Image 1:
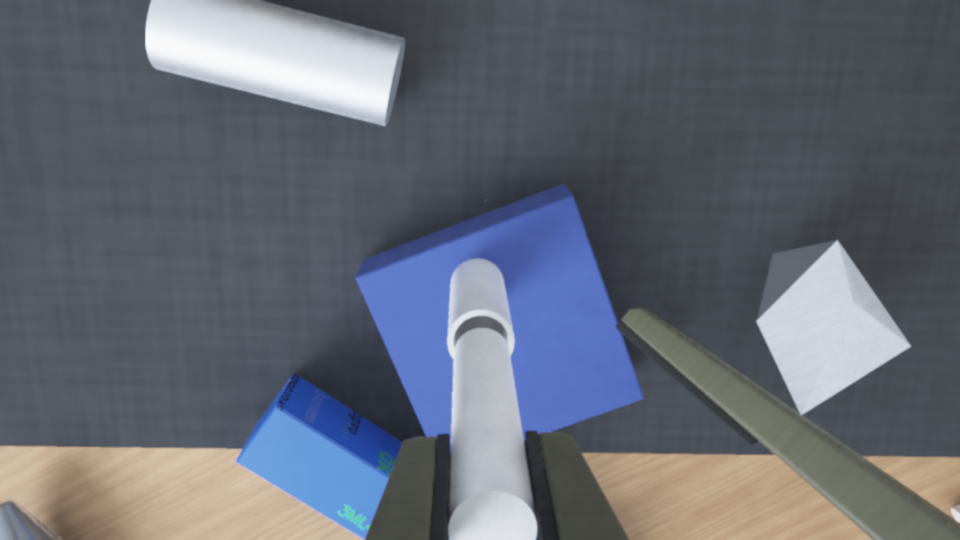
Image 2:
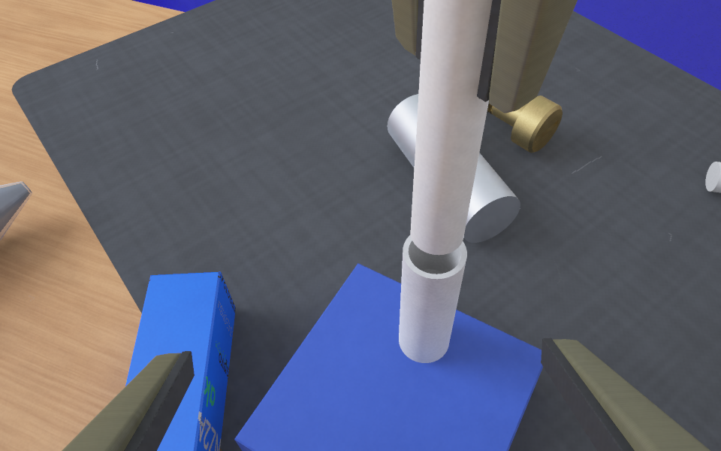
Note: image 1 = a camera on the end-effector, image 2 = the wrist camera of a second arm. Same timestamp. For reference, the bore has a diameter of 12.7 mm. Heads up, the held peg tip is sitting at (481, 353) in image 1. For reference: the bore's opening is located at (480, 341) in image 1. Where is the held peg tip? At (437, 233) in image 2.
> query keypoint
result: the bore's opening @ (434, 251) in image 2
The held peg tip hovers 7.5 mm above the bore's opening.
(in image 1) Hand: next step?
It's lined up and straight, so guide it straight in.
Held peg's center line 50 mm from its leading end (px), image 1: (489, 474)
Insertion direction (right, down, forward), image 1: [-0.03, -0.27, 0.96]
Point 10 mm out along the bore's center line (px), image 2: (438, 226)
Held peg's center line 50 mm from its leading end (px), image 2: (459, 44)
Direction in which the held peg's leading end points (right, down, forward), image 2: [0.03, 0.61, 0.79]
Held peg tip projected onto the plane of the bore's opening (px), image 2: (434, 251)
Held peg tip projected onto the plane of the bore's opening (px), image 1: (480, 341)
